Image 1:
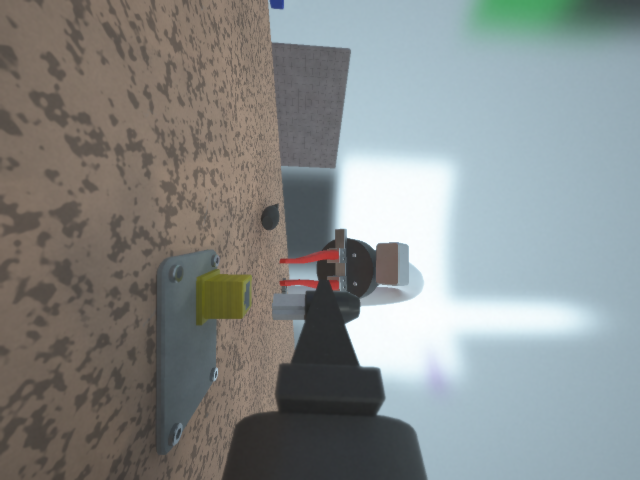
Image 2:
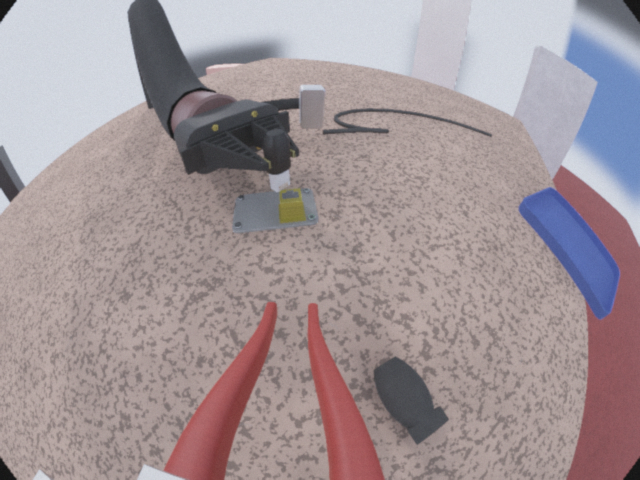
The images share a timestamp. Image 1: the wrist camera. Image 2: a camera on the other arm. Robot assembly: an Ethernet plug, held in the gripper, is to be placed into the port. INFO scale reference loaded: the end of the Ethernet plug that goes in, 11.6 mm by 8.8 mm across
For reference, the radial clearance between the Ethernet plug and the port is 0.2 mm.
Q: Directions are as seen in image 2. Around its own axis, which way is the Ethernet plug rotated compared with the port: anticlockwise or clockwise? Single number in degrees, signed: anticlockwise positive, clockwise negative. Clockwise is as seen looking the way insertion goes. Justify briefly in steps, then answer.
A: Across its tip, its midline runs from (274, 190) to (286, 183)
Matched to the port, that would run from (272, 187) to (289, 185)
So it's rolled about 39° anticlockwise
So: 39
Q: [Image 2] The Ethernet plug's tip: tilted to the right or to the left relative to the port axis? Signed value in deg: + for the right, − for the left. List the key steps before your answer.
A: Tip at (280, 186)
30 mm back along its center line: (276, 148)
If it were straight, that would be at (276, 148)
The difference has a component of 0.0 px to the left
At about 1.64 px/mm, that's 0.0 / 1.64 = 0.0 mm
Its tail end leans asin(0.0 / 30) = 0° that way
So: 0
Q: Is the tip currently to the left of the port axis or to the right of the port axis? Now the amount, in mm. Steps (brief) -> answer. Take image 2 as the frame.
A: Tip at (280, 186), port at (290, 195)
Gap along the axis ≈ 11.4 mm
Pushed straight in, it lands at (281, 199)
Its miss has a component of 8.8 px to the left
Scale that way ≈ 1.38 px/mm
Offset = 8.8 / 1.38 = 6.4 mm
So: left, 6.4 mm
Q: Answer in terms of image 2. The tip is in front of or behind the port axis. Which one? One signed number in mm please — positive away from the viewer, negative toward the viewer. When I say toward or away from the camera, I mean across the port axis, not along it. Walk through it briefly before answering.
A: Image 2: tip at (280, 186), port at (290, 195)
Image 1: tip at (273, 306), port at (247, 295)
Let g be the gap along the axis, d the offset away from image 2's camera, and s the offset to the right in image 2
s ≈ -6.3 mm
In image 2 it looks 6.4 mm out along the axis: 0.77 g + 0.63 d + 0.01 s = 6.4
In image 1 it looks 12.3 mm out along the axis: 0.97 g - 0.22 d - 0.07 s = 12.3
Solving: g = 11.4 mm, d = -3.7 mm
So: -3.7
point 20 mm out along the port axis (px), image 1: (291, 296)
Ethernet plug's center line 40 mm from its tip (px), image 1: (356, 307)
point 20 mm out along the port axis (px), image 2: (288, 172)
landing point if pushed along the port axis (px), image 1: (249, 306)
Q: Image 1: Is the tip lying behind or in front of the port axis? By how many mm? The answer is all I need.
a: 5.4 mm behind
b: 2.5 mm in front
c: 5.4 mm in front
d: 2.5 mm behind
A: a
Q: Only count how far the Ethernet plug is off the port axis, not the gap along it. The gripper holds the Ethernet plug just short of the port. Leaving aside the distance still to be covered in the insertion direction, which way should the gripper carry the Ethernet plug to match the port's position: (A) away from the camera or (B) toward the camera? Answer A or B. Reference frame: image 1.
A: B
